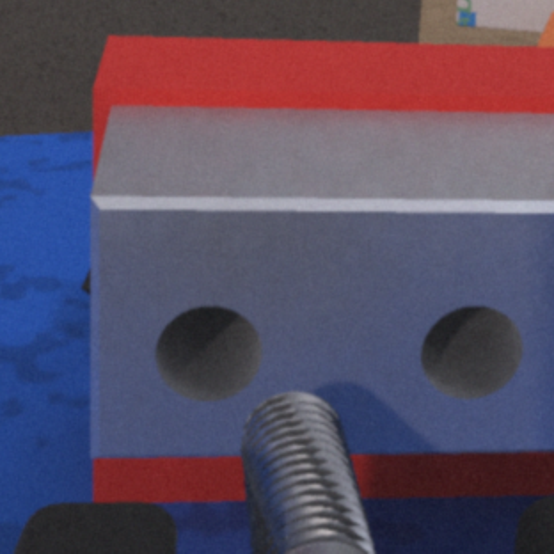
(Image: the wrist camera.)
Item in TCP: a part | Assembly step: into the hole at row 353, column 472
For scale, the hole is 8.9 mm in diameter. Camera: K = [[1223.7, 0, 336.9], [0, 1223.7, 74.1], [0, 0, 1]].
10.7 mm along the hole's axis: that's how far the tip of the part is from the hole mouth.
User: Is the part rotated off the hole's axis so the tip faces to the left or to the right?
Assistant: Left

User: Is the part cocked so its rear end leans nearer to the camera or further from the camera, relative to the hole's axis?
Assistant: Nearer

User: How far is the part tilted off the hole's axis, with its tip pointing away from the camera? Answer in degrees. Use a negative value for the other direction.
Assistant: +2

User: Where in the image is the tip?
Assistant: (291, 436)

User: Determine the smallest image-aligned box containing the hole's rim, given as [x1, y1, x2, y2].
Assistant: [420, 306, 522, 398]

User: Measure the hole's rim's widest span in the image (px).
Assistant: 104 px

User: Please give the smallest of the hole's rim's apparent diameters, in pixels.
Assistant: 91 px

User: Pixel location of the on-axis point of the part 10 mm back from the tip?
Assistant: (306, 512)

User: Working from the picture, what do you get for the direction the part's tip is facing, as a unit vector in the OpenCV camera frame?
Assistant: [-0.13, -0.24, 0.96]

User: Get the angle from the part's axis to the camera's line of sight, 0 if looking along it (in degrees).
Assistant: 31 degrees

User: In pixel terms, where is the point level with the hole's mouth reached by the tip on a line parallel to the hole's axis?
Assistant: (282, 366)
